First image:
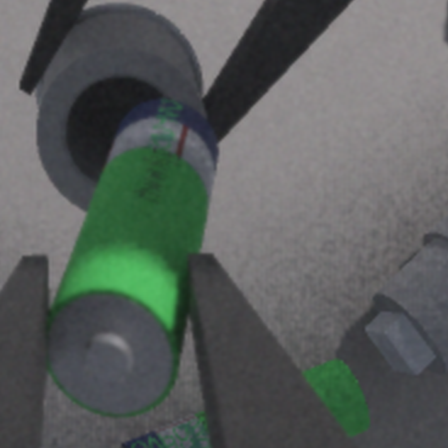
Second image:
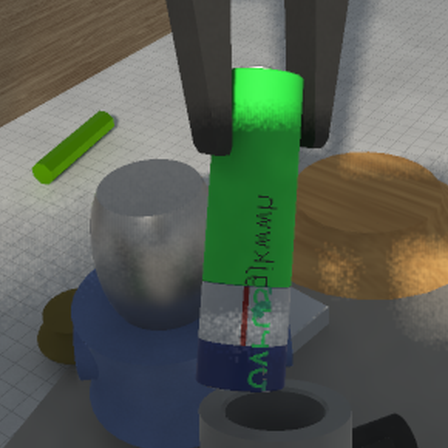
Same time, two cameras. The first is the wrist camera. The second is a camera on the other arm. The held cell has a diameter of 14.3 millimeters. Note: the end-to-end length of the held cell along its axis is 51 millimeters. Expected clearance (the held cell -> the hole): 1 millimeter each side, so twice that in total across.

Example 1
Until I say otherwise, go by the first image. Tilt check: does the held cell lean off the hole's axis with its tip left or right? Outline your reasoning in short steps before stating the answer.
Tip at (167, 146)
50 mm back along its center line: (108, 354)
If it were straight, that would be at (194, 291)
The difference has a component of 93.3 px left
At about 9.89 px/mm, that's 93.3 / 9.89 = 9.4 mm
Its rear end leans asin(9.4 / 50) = 11° that way, so its tip points right
Answer: Right
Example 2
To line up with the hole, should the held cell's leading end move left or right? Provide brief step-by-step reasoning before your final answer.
Tip at (167, 146), hole at (121, 134)
Gap along the axis ≈ 5.1 mm
Pushed straight in, it lands at (165, 136)
Its miss has a component of 42.9 px right
Scale that way ≈ 6.96 px/mm
Offset = 42.9 / 6.96 = 6.2 mm
Answer: Left
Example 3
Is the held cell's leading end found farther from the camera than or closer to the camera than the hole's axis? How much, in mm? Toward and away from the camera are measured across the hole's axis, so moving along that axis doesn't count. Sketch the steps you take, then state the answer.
The first image: tip at (167, 146), hole at (121, 134)
The second image: tip at (239, 384), hole at (274, 407)
Let g be the gap along the axis, d the offset away from the first image's camera, and s the offset to the right in the first image
s ≈ 6.2 mm
In the first image it looks 1.9 mm out along the axis: 0.27 g + 0.96 d - 0.06 s = 1.9
In the second image it looks 3.5 mm out along the axis: 0.92 g + 0.32 d - 0.24 s = 3.5
Solving: g = 5.1 mm, d = 0.9 mm
Answer: 0.9 mm farther
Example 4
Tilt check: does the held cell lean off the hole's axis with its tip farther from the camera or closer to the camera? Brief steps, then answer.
Tip at (167, 146)
50 mm back along its center line: (108, 354)
If it were straight, that would be at (194, 291)
The difference has a component of 60.0 px farther from the camera
At about 9.99 px/mm, that's 60.0 / 9.99 = 6.0 mm
Its rear end leans asin(6.0 / 50) = 7° that way, so its tip points closer to the camera
Answer: Closer
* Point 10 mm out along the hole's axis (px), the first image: (123, 154)
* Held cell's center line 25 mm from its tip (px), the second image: (250, 228)
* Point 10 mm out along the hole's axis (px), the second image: (273, 348)
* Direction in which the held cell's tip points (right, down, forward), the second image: [-0.07, 1.00, -0.07]
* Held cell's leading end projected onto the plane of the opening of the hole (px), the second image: (240, 414)
